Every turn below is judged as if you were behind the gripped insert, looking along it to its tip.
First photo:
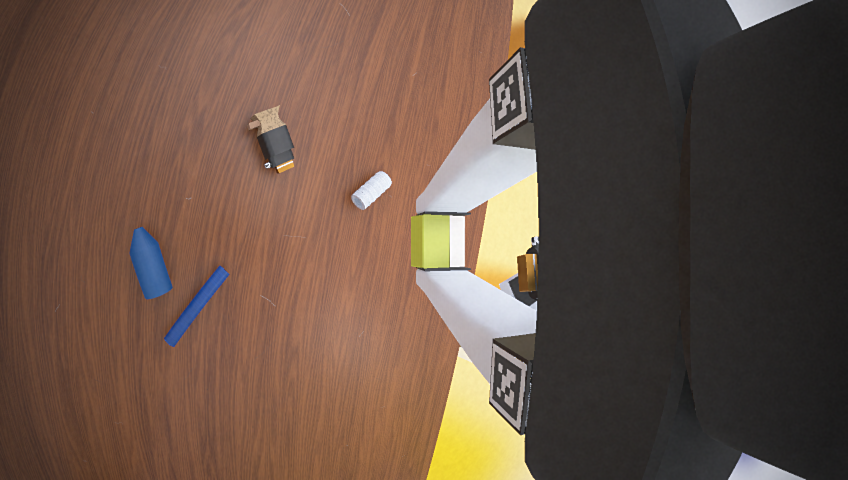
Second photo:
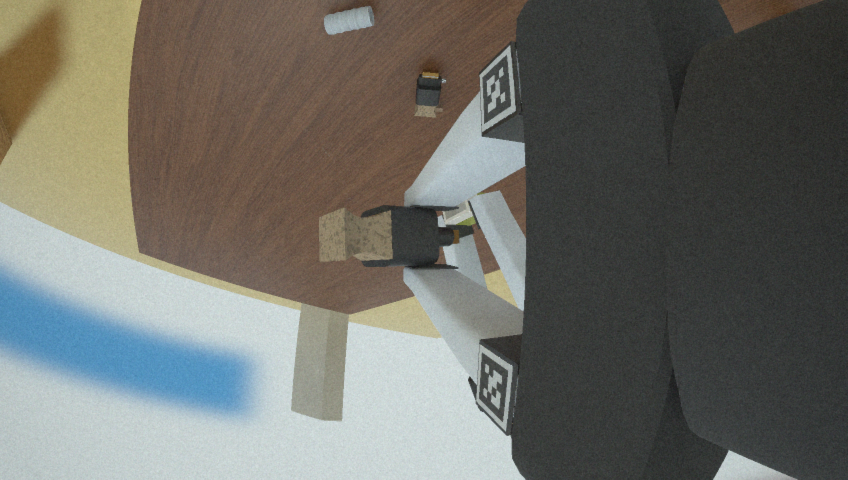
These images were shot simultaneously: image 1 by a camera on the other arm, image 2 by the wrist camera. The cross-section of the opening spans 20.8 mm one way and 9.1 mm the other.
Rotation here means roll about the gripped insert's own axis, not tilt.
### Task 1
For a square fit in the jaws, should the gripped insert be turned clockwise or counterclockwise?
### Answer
clockwise

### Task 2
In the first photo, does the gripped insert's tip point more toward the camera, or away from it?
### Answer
toward
